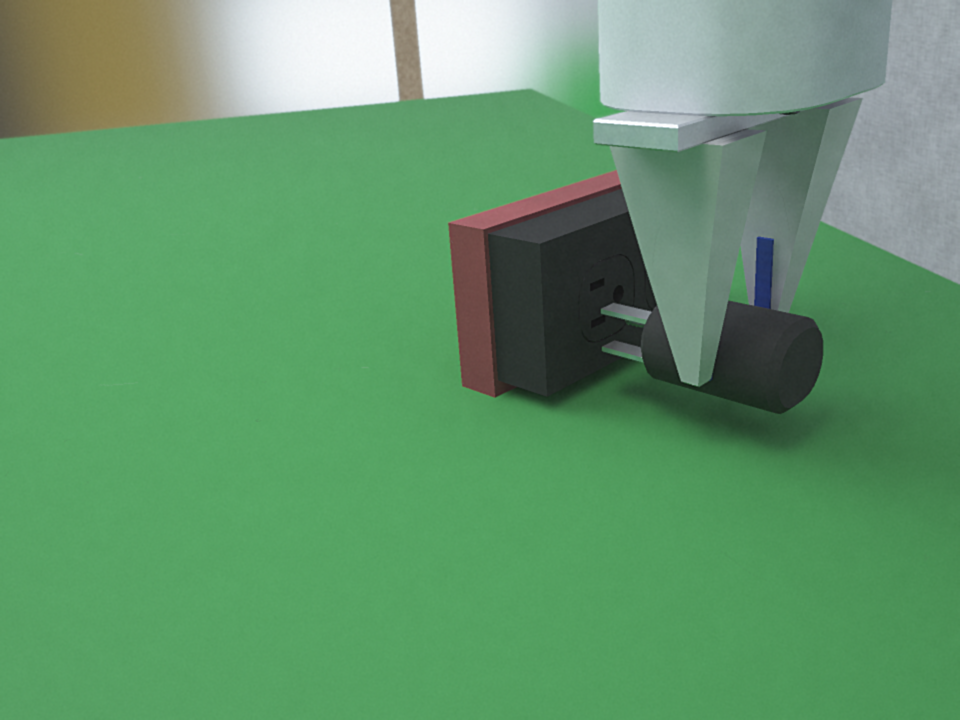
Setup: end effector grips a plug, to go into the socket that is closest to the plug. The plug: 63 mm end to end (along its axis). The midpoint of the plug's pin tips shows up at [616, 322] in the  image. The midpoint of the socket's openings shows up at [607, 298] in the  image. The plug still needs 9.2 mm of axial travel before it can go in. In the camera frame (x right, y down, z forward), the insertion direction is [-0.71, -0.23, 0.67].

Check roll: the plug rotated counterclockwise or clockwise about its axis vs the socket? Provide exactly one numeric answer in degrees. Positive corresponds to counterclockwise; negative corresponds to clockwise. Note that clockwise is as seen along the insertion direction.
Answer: 0
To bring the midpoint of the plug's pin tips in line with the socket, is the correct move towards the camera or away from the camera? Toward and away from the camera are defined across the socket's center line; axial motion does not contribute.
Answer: Away
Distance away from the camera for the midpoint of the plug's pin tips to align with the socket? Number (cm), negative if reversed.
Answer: 0.48
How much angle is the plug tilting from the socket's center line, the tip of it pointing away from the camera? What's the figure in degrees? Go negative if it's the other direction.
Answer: 0
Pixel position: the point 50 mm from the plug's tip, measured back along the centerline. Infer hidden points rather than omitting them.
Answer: [758, 356]
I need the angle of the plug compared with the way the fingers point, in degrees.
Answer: 90°
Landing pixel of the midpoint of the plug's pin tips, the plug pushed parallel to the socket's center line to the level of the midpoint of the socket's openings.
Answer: [594, 316]
